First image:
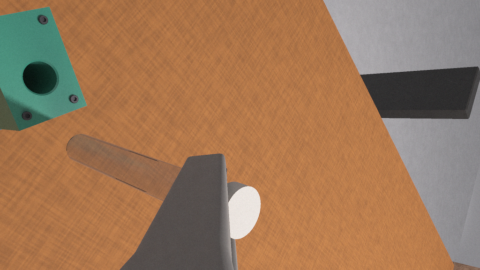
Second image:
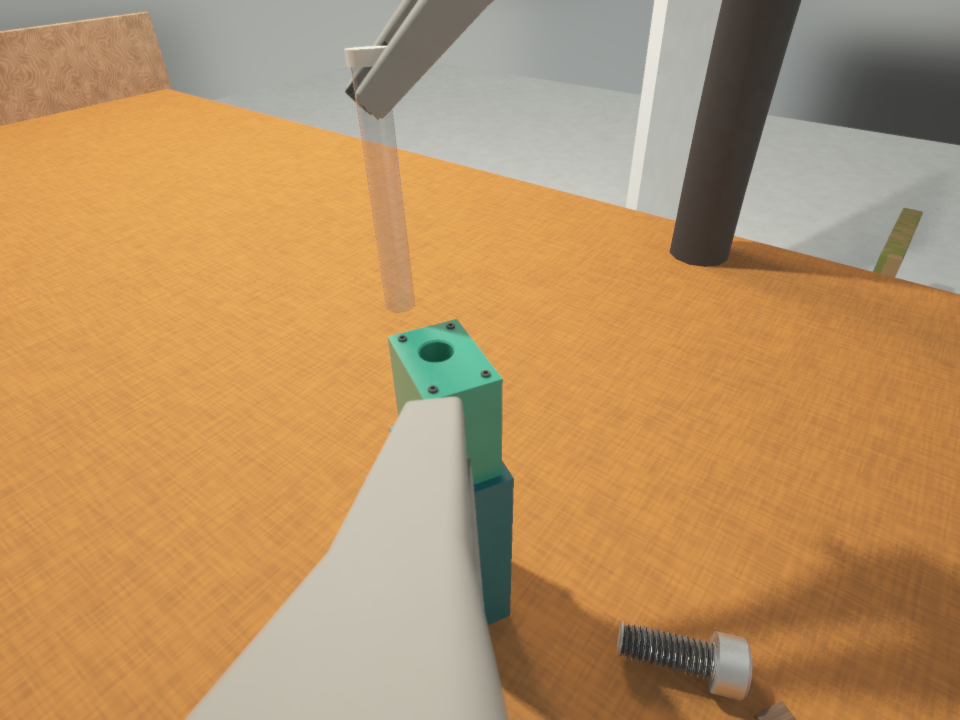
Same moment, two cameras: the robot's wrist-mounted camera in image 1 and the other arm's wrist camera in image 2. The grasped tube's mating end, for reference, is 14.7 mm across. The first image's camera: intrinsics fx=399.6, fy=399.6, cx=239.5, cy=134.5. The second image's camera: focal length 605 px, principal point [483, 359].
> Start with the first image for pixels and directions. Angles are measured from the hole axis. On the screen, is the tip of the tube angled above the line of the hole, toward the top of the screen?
Yes

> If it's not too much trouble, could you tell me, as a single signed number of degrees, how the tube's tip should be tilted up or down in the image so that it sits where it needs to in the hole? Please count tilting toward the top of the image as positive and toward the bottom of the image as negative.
-7°

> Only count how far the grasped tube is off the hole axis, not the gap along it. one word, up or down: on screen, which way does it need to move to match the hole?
up

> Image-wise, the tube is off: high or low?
Low

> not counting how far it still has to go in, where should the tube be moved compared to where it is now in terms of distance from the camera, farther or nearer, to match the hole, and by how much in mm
nearer, 17.6 mm

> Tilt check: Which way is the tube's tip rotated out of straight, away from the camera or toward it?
The tip is rotated 2° toward the camera.

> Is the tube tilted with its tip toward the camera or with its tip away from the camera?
It's tilted 2° with its tip toward the camera.

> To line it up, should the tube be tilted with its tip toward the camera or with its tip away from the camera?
Tilt it 2° with its tip away from the camera.
